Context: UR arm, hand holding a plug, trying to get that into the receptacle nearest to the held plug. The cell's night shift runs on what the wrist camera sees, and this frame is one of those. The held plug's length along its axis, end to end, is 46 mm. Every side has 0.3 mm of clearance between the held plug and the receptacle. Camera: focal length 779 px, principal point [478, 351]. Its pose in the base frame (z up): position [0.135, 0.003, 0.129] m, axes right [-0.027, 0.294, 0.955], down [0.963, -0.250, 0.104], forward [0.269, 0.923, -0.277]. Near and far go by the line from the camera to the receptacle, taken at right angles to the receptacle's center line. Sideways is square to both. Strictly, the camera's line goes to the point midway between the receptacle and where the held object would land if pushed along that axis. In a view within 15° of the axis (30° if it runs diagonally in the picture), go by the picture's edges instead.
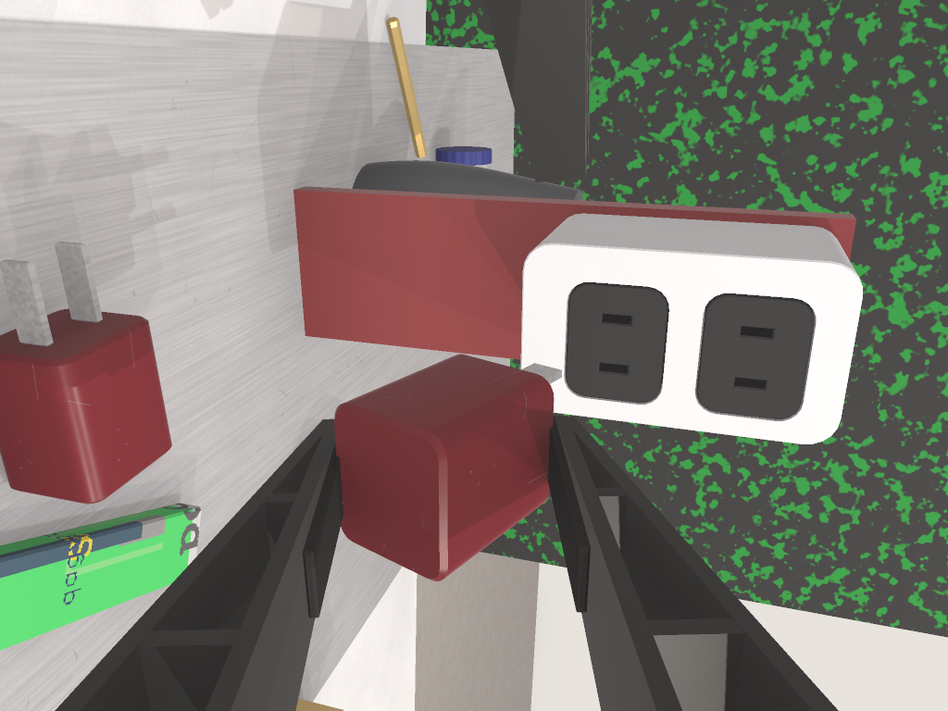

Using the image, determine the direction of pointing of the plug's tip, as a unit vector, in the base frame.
[-0.07, 0.94, 0.34]

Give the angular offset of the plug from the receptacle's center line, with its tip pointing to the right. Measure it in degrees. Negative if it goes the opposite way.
19

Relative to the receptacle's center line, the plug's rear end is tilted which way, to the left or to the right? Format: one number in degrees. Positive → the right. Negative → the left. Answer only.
-19

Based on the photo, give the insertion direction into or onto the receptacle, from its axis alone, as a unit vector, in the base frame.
[-0.09, 1.00, 0.00]

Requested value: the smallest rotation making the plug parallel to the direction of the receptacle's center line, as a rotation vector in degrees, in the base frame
[-20, -2, 1]
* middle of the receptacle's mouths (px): [614, 344]
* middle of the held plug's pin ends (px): [547, 399]
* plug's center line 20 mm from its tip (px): [487, 434]
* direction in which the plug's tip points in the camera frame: [0.60, -0.26, 0.75]
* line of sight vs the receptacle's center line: 21 degrees
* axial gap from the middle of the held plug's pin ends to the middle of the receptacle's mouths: 42.3 mm
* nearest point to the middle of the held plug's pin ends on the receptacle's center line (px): [584, 414]
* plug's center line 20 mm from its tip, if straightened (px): [522, 444]
